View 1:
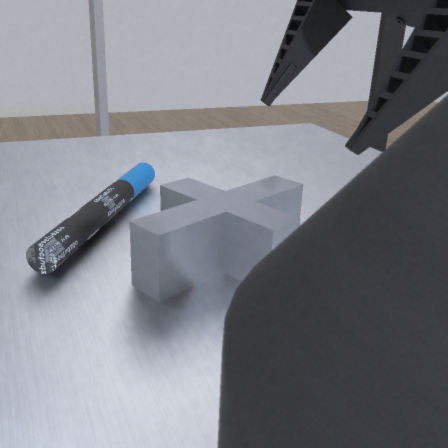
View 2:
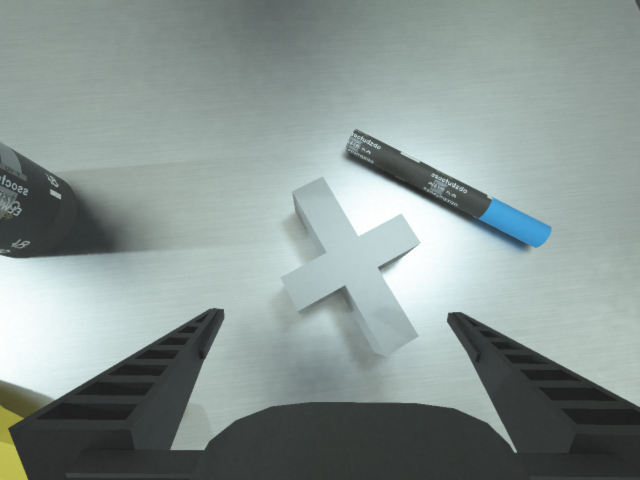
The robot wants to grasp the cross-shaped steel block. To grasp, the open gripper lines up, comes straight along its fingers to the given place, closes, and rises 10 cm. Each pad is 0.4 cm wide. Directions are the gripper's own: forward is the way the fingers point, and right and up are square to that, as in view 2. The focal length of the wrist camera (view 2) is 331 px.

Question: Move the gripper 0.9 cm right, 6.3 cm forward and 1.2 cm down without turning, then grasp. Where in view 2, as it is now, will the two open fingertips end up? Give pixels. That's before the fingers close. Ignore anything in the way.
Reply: (268, 272) and (419, 275)

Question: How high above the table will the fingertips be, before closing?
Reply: 1.5 cm

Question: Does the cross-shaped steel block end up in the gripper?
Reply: Yes

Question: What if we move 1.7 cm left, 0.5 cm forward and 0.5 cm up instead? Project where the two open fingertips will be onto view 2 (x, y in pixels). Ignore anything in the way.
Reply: (184, 295) and (402, 299)
